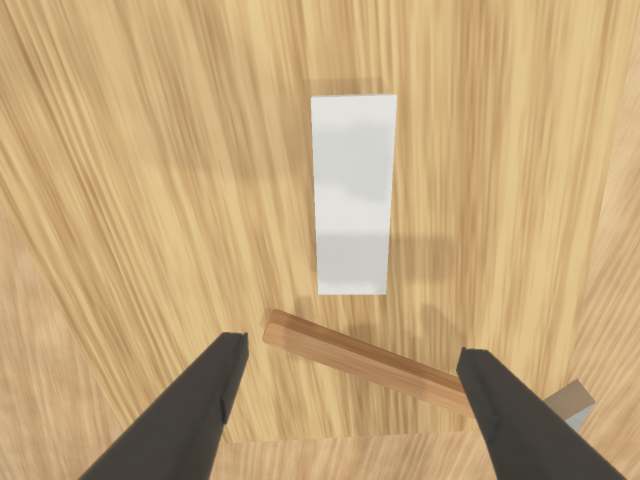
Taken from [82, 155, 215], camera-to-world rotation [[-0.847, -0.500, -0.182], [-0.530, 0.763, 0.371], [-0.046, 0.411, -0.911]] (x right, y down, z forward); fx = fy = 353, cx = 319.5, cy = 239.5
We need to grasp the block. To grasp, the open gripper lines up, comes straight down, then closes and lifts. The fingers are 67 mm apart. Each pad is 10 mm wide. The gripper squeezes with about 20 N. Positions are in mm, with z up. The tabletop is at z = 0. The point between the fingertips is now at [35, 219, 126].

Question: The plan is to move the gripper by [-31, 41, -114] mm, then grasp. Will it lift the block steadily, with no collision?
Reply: No

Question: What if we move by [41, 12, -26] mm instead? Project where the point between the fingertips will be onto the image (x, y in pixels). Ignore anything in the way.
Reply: [241, 274]

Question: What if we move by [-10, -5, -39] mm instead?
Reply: [375, 289]

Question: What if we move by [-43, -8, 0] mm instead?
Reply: [472, 392]

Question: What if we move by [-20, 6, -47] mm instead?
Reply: [377, 307]
